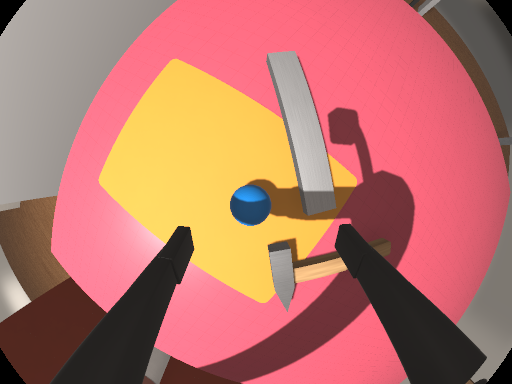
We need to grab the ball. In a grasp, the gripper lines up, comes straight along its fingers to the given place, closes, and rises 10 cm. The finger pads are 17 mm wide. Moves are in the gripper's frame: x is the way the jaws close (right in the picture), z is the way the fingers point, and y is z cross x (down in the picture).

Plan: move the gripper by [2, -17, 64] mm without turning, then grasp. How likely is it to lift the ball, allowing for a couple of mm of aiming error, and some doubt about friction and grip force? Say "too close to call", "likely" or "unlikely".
unlikely

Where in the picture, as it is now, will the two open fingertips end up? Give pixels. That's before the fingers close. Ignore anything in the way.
[210, 186] and [315, 186]

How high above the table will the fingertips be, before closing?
32 mm

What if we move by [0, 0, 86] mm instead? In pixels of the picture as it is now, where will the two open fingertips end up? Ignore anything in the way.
[214, 194] and [306, 194]

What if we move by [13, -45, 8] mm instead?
[206, 171] and [357, 173]

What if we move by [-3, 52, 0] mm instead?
[199, 287] and [318, 285]

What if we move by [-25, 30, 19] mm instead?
[177, 253] and [294, 255]
